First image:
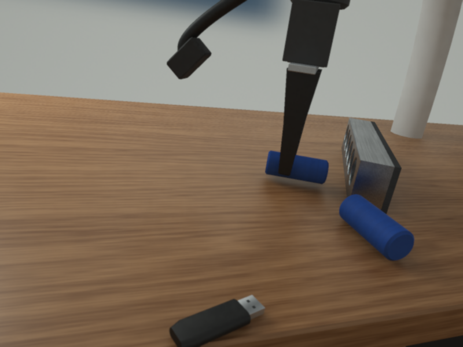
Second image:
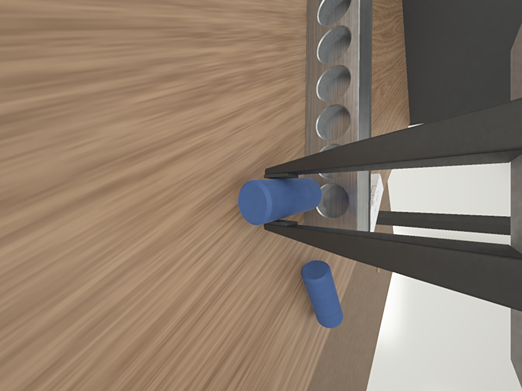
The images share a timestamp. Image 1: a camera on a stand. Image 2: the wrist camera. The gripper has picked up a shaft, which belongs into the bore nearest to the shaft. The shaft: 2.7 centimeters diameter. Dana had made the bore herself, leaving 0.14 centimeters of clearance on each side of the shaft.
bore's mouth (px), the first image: x=352, y=171
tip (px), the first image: x=326, y=172
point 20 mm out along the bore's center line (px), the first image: x=333, y=167
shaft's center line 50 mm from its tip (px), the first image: x=280, y=164
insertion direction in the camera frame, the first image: [0.96, 0.21, -0.19]
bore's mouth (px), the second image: x=331, y=200
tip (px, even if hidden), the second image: x=307, y=193
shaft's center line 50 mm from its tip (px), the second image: x=268, y=200
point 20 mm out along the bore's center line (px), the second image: x=321, y=200
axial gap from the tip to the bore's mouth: 26 mm
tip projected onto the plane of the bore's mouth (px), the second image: x=321, y=194
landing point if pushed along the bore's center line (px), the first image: x=350, y=177

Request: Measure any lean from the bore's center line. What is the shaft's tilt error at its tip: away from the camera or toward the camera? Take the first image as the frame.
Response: The tip is off by 6° away from the camera.

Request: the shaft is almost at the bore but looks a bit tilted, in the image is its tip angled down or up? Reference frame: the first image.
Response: its tip is angled up.

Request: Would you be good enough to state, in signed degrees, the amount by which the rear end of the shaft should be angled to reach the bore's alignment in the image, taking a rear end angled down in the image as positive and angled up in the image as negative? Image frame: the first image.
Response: -2°

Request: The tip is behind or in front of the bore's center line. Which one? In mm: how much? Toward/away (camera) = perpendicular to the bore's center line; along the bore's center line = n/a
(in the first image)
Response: behind, 8 mm

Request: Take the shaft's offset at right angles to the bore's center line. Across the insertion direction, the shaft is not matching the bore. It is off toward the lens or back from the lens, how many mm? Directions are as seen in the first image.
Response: Back from the lens, 8 mm.

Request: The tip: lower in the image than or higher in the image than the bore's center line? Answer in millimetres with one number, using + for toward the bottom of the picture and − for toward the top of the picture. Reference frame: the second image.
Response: -5

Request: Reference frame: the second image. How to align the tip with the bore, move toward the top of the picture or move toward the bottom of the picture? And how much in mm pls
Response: down, 5 mm

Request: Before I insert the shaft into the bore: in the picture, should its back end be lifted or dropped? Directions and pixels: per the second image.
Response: Lifted

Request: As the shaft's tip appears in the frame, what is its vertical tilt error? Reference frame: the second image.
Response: Tip tilted up
